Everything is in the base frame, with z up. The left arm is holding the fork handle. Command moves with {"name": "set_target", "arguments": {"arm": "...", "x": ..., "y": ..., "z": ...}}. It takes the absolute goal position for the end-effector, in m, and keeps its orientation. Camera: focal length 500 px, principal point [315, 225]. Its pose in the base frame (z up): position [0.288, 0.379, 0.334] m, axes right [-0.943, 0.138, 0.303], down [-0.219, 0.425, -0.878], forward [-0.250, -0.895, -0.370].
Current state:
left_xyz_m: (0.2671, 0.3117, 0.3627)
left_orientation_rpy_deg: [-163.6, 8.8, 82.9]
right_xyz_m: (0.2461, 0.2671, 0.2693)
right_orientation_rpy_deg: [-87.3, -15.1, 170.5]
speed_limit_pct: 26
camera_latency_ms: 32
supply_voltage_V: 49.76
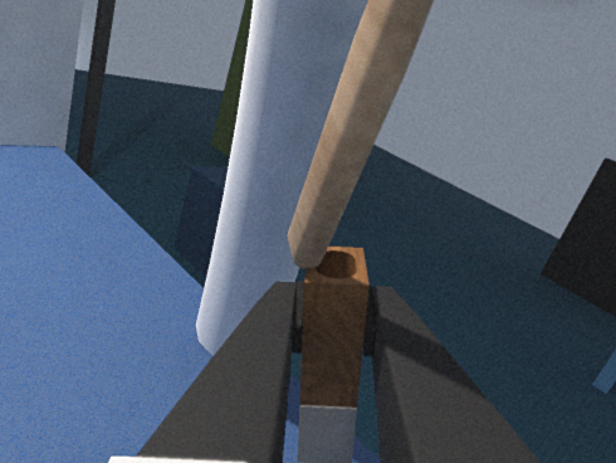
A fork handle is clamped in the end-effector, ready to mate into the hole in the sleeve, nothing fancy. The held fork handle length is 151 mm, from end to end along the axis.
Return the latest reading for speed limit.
26%
